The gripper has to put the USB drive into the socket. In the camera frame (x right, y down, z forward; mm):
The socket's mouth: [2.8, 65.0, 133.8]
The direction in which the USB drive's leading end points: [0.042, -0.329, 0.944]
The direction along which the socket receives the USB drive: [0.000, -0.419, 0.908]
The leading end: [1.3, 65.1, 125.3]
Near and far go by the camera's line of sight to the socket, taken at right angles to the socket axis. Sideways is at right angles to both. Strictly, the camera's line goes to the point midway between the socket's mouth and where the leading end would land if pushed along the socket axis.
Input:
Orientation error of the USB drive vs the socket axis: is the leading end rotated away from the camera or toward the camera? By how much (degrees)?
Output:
away, 6°
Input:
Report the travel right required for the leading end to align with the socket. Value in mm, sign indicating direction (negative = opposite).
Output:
+1
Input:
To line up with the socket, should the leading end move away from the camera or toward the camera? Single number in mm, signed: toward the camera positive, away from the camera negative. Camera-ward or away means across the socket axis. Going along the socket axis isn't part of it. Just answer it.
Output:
-3
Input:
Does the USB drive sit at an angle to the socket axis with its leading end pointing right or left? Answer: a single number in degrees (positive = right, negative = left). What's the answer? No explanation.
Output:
+2
